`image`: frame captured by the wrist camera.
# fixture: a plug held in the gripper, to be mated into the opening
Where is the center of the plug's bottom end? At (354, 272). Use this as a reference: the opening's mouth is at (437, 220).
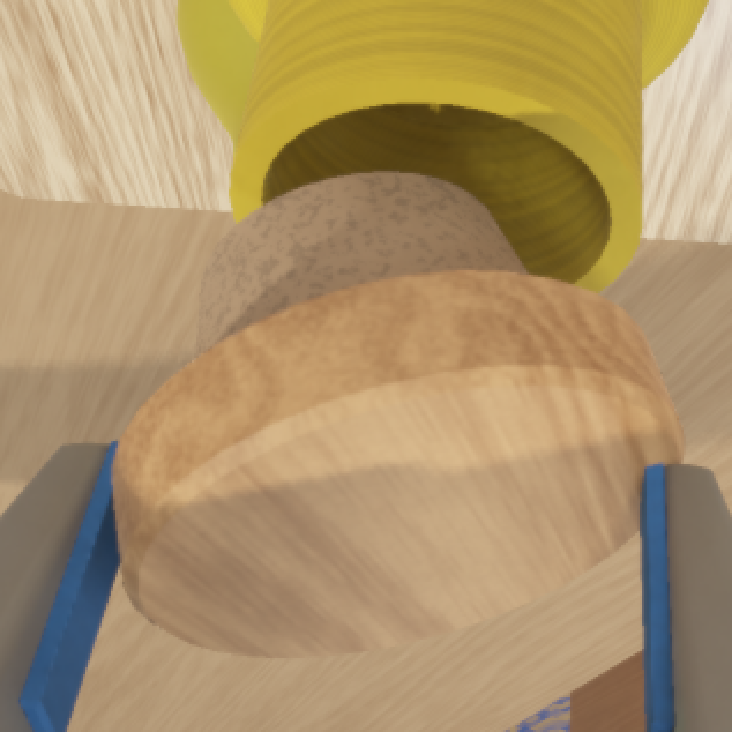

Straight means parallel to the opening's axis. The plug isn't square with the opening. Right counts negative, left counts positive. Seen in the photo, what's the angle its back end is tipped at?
-18°
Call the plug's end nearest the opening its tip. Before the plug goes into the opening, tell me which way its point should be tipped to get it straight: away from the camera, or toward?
Toward
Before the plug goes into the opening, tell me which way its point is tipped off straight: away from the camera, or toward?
Away
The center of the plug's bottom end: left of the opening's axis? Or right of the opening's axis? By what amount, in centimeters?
Left, 0.69 cm
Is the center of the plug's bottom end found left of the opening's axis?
Yes
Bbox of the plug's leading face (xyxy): [201, 173, 497, 358]
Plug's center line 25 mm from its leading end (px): (416, 518)
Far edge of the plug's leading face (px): (349, 356)
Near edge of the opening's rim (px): (456, 105)
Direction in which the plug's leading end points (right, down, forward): [-0.29, -0.78, 0.56]
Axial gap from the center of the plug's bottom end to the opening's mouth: 0.63 cm
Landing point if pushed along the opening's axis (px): (362, 216)
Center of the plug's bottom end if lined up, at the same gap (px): (432, 276)
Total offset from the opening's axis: 0.70 cm
